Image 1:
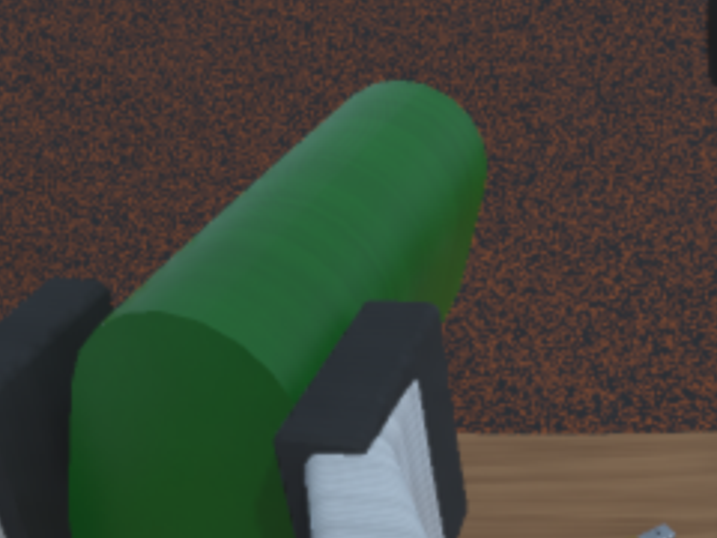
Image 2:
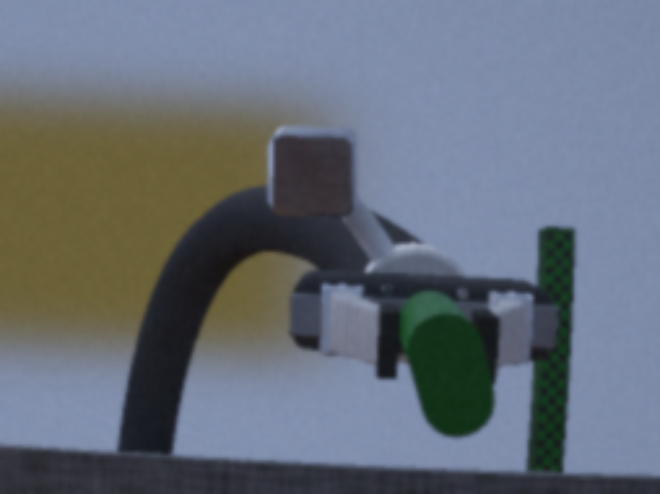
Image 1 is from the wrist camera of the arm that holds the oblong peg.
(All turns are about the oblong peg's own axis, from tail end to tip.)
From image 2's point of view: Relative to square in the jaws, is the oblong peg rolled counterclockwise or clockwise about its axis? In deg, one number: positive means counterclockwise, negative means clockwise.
18
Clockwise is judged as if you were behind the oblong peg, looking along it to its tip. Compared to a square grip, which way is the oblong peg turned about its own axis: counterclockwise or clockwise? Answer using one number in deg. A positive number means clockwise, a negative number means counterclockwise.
18
